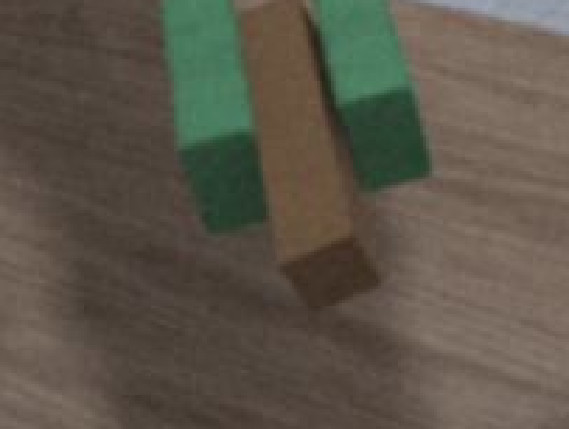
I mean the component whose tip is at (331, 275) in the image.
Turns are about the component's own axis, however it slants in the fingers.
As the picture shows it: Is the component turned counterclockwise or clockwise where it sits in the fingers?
Counterclockwise
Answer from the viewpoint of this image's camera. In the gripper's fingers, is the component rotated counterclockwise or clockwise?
Counterclockwise
